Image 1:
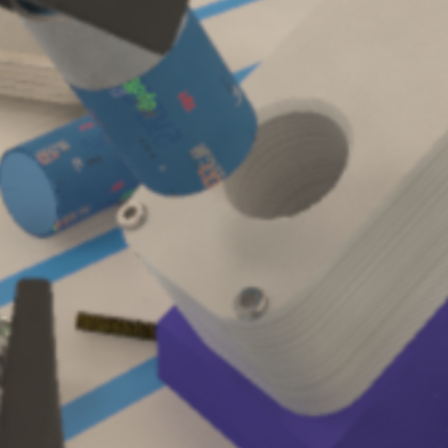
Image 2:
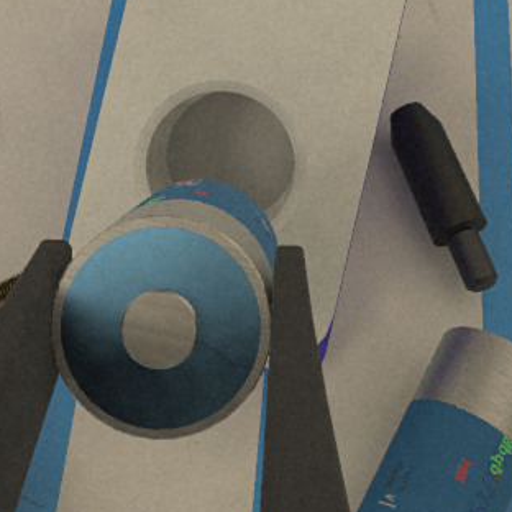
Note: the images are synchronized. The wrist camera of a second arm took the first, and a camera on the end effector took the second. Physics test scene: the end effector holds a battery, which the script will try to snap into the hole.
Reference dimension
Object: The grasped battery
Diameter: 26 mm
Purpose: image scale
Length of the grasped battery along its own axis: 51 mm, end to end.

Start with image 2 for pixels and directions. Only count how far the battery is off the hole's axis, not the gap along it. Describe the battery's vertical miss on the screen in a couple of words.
Too far down
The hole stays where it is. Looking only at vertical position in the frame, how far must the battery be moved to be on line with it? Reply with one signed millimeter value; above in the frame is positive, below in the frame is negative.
+13.4 mm
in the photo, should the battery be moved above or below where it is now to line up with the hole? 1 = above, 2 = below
1
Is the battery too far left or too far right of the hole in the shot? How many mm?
Left, 1.7 mm
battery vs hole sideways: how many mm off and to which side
1.7 mm, left
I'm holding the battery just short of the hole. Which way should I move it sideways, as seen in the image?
Right.
